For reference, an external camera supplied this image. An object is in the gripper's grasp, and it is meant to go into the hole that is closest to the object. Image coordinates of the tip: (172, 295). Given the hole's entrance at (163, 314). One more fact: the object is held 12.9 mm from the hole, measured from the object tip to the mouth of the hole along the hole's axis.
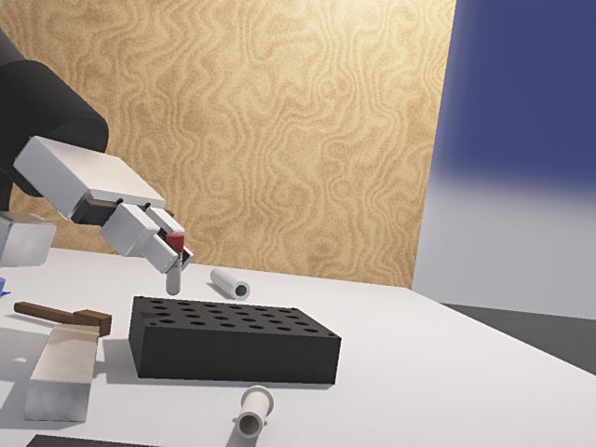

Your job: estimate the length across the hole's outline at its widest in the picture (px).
16

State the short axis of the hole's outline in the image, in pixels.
3

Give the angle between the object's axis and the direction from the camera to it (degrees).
76

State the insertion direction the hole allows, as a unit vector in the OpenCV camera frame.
[-0.14, 0.99, 0.05]

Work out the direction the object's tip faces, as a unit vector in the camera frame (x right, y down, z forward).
[-0.07, 0.99, 0.13]

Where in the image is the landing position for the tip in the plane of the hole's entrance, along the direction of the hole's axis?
(170, 314)

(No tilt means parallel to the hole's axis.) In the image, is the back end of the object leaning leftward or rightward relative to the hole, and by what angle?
Leftward, 5°

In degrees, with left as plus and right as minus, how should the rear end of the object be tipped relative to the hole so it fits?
-5°

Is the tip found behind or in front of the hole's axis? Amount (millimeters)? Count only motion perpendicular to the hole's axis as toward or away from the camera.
Hard to tell from this view: probably between 4.0 mm in front and 9.0 mm behind. A closer look or another angle would help.

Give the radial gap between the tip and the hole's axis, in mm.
4.6
